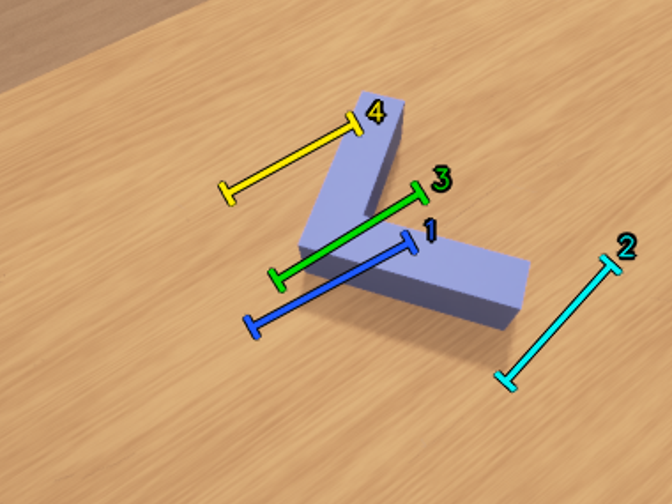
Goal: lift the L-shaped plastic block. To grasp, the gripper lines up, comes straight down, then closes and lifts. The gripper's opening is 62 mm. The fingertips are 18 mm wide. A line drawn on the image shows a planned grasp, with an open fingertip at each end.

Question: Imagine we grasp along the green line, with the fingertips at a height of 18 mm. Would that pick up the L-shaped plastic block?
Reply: Yes
